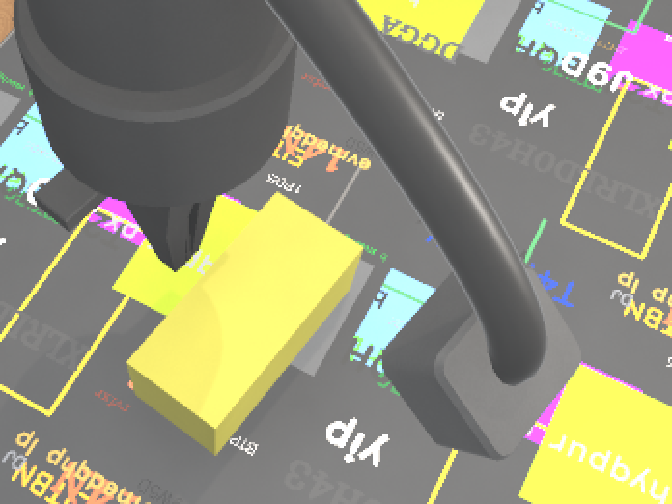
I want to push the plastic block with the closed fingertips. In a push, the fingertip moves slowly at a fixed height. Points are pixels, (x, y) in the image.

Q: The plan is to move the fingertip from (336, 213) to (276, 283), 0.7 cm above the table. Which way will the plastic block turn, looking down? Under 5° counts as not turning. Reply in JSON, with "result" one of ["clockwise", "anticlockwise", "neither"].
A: {"result": "neither"}
